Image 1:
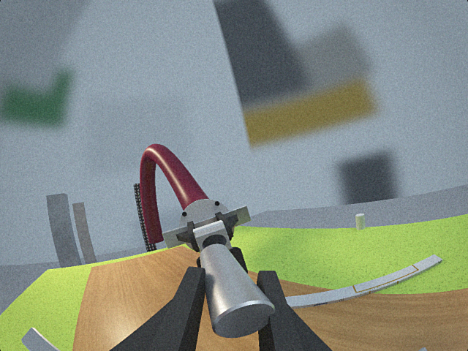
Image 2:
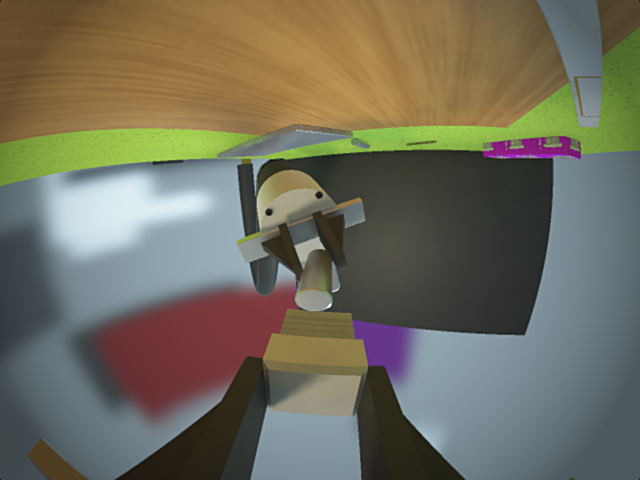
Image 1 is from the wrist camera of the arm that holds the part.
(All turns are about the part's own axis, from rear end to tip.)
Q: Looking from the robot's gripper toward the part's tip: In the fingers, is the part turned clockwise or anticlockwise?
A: anticlockwise

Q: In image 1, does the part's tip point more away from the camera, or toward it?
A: away
